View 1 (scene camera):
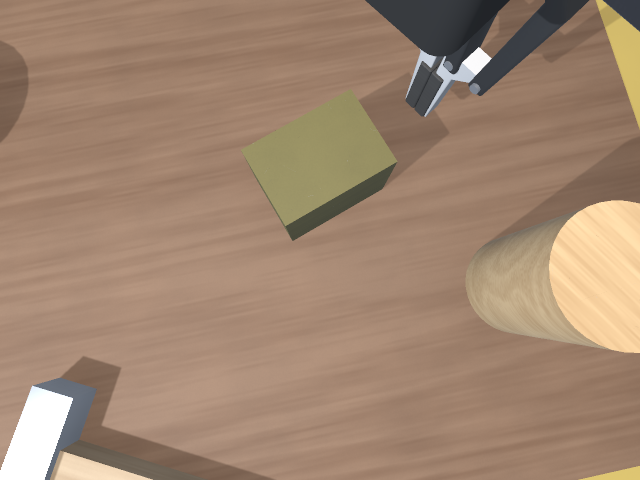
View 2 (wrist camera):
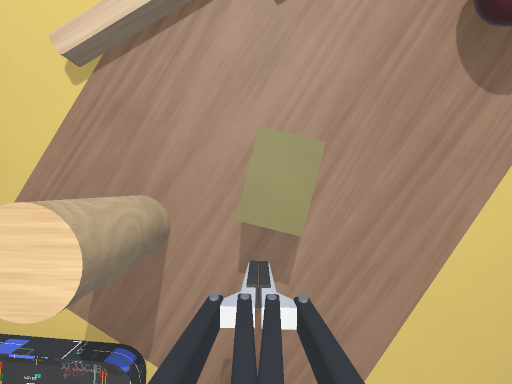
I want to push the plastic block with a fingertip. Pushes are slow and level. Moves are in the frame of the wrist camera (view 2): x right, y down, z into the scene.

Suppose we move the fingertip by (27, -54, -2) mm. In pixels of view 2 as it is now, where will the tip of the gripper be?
(295, 198)

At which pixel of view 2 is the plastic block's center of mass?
(277, 182)

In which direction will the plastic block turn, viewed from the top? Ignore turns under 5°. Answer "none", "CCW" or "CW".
CCW

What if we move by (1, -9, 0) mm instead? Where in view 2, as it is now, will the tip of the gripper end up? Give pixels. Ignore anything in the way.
(259, 257)

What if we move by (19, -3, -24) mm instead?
(290, 280)

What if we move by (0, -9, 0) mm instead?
(258, 257)

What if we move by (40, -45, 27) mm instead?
(303, 206)

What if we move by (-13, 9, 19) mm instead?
(242, 271)

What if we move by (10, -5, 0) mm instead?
(272, 263)

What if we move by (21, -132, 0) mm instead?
(286, 93)
